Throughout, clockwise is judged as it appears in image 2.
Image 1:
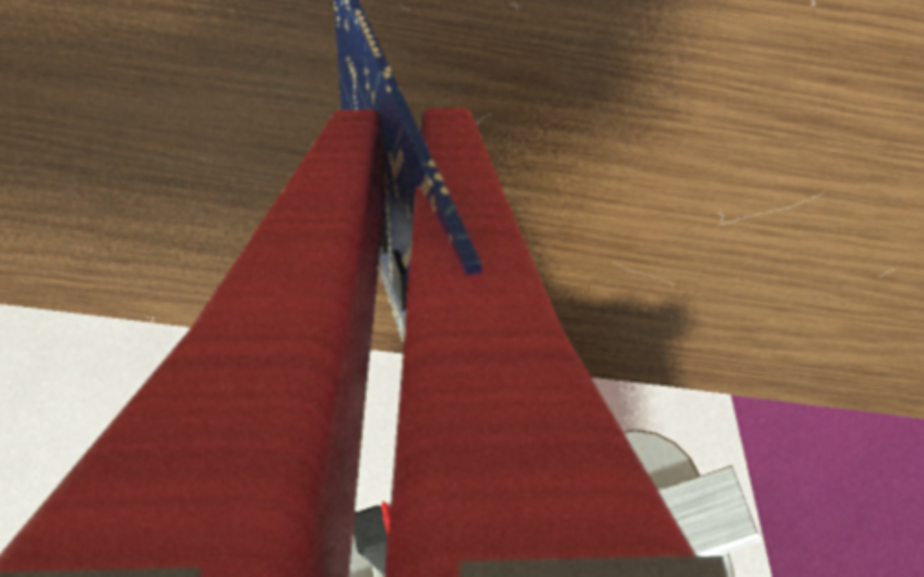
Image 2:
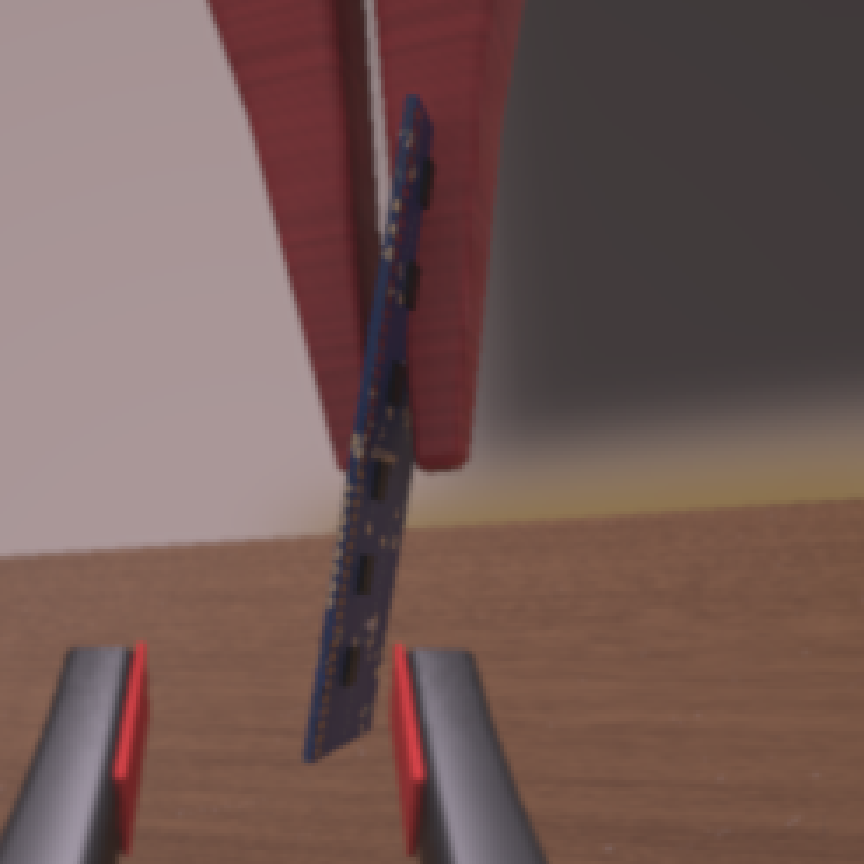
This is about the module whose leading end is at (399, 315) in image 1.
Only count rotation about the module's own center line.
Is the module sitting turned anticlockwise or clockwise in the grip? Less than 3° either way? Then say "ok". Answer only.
clockwise

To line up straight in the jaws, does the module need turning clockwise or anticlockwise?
anticlockwise

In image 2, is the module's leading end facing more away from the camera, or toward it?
toward
